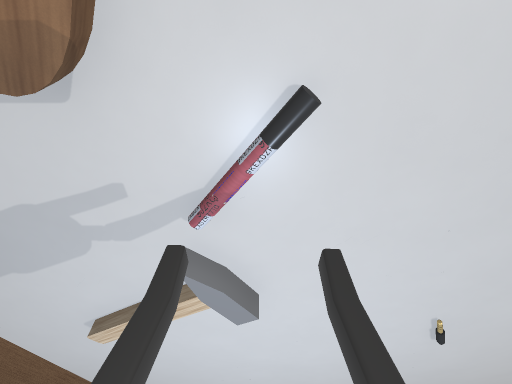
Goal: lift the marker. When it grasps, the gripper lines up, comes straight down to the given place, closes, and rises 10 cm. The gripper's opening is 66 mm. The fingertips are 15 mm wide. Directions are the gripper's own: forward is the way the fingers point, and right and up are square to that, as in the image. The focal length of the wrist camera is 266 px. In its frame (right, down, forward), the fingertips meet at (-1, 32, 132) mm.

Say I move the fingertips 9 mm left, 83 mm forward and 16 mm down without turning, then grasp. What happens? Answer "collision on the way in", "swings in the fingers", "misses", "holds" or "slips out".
holds
